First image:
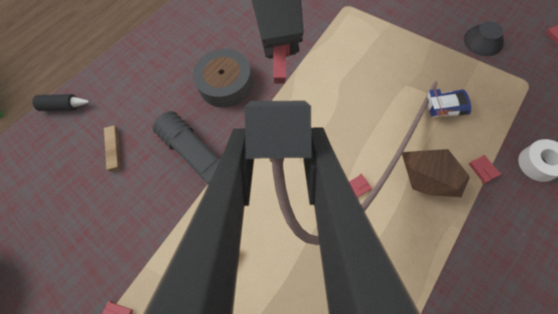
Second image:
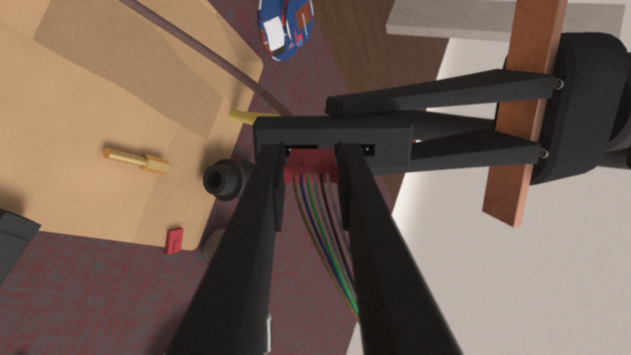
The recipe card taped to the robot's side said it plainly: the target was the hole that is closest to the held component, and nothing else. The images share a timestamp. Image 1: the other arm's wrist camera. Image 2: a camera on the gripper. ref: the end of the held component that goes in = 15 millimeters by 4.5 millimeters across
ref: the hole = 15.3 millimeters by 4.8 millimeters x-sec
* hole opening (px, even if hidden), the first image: (276, 107)
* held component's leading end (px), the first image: (279, 81)
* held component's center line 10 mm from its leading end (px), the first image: (279, 54)
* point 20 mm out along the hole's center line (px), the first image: (275, 55)
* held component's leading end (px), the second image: (312, 154)
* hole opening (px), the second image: (297, 151)
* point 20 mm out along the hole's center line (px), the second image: (295, 169)
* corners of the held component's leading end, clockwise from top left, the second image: (291, 148), (333, 148), (333, 160), (291, 160)
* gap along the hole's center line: 9.5 mm
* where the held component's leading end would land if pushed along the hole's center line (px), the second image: (312, 146)
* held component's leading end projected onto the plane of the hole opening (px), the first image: (279, 106)
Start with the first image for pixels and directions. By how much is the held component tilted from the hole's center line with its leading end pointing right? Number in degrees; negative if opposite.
-1
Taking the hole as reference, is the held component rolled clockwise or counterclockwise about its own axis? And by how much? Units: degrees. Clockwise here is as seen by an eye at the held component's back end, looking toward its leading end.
0°
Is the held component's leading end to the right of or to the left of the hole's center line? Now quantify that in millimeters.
right, 1.5 mm
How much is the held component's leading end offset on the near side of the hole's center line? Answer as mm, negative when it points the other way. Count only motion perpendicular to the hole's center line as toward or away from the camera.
5.7
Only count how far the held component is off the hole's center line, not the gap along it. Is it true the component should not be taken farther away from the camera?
No
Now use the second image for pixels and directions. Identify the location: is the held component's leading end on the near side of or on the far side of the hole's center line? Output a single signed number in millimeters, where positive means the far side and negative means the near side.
-2.0
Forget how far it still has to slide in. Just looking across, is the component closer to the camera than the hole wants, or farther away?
closer
